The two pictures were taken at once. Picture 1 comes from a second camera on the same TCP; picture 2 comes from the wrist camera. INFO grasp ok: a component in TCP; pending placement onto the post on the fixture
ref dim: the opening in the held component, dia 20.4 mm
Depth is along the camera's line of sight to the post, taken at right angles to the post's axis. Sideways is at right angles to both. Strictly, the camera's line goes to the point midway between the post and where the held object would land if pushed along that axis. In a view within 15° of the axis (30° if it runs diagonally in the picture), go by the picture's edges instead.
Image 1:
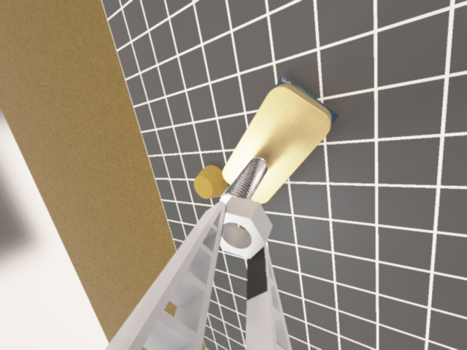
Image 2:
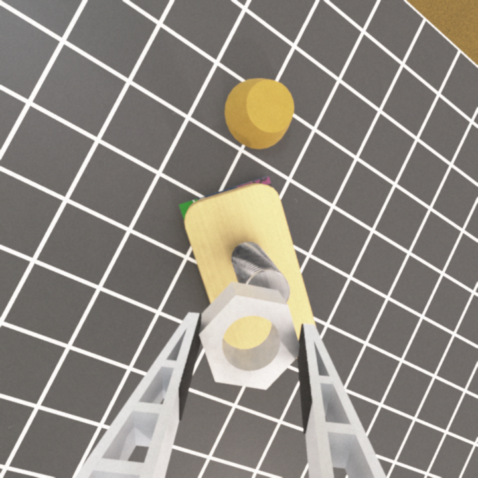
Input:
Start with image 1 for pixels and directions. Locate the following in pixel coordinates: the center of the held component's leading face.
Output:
(245,218)
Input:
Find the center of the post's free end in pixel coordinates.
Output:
(231,205)
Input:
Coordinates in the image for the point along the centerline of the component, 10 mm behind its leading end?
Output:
(239,228)
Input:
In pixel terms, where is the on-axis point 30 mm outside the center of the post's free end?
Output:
(211,234)
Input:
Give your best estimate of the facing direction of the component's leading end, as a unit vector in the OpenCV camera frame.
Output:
[0.39, -0.46, 0.80]
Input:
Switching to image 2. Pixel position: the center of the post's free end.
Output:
(267,292)
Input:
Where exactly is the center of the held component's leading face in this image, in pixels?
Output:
(245,324)
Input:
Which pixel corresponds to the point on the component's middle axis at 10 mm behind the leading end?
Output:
(248,335)
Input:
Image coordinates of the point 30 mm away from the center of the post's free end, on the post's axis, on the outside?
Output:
(282,320)
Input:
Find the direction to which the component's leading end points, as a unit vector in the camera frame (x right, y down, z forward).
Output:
[-0.11, -0.17, 0.98]
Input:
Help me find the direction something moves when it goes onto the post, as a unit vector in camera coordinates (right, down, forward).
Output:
[-0.11, -0.17, 0.98]
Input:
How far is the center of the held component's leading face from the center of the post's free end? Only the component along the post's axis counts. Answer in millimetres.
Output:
8.4 mm
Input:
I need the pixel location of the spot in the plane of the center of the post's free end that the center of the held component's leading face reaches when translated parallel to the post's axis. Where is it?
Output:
(243,316)
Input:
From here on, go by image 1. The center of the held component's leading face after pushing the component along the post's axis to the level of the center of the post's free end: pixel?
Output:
(249,210)
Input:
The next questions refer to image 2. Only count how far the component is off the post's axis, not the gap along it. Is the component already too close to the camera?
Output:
No
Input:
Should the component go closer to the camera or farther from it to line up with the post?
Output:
Closer
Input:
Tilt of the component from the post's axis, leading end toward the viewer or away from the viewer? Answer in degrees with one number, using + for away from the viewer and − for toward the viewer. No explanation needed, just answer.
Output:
0
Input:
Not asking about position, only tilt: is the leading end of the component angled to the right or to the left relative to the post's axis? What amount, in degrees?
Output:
0 degrees
